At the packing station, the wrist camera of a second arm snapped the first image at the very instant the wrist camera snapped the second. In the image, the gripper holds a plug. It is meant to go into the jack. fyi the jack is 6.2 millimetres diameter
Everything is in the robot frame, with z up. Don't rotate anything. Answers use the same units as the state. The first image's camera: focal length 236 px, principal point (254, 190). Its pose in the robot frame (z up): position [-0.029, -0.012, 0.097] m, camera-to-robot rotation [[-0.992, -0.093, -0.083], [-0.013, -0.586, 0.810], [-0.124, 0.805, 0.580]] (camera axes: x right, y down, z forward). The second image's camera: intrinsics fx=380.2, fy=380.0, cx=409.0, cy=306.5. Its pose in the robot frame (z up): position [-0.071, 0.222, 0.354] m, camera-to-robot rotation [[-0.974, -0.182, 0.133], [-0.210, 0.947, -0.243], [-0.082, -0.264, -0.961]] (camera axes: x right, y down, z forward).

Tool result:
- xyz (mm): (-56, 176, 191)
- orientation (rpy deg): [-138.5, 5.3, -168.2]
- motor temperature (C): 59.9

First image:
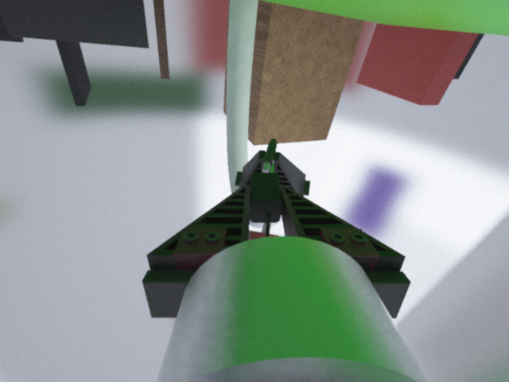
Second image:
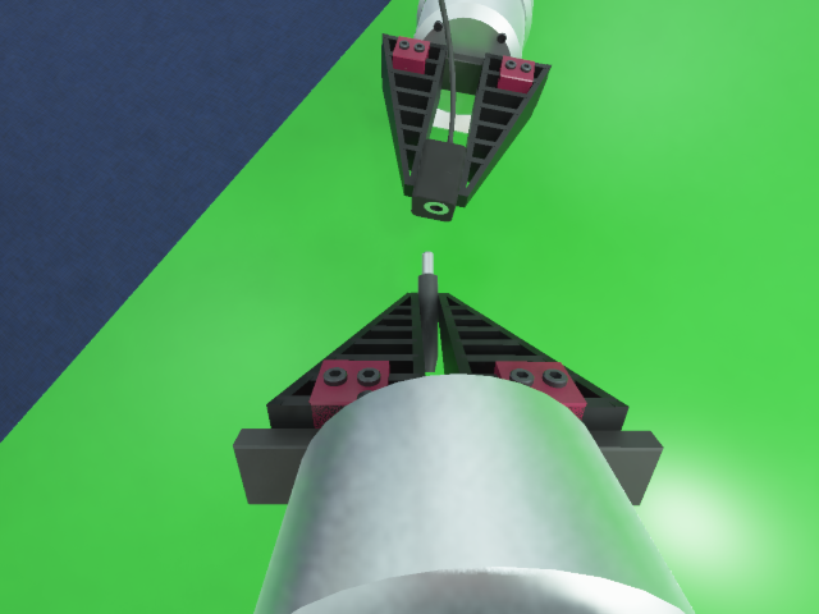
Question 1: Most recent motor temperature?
59.9 C
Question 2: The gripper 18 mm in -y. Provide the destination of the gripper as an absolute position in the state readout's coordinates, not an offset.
(-56, 158, 191)
